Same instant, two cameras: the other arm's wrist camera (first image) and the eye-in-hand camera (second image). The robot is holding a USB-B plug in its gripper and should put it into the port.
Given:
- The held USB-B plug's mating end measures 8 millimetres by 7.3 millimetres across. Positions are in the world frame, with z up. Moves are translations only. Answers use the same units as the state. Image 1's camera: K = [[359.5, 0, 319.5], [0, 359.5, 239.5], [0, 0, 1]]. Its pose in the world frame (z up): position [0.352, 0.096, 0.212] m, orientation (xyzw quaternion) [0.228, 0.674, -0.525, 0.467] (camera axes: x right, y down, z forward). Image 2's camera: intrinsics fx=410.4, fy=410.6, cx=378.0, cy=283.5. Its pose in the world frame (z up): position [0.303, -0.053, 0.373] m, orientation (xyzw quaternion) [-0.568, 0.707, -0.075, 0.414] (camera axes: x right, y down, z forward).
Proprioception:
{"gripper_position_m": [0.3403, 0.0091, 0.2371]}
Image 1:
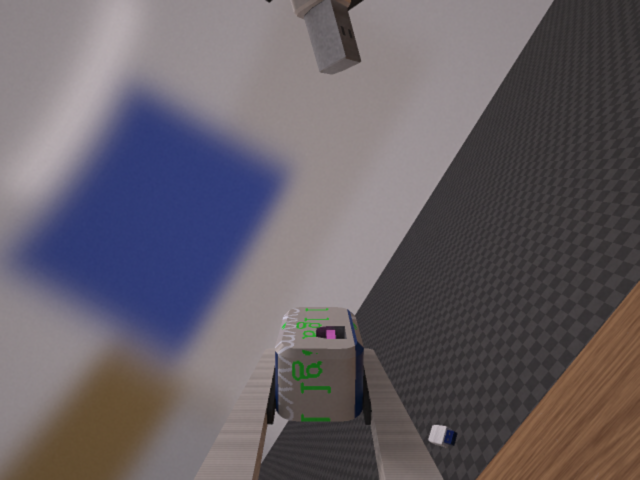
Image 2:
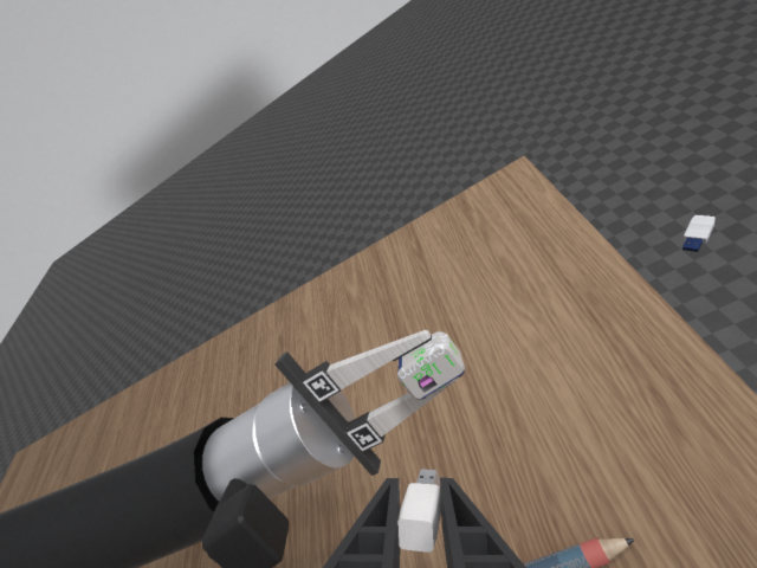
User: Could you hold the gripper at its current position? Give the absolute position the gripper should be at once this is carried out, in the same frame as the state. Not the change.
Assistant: [0.3403, 0.0091, 0.2371]
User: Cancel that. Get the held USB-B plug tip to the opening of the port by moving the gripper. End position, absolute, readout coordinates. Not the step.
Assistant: [0.3951, 0.0185, 0.2079]
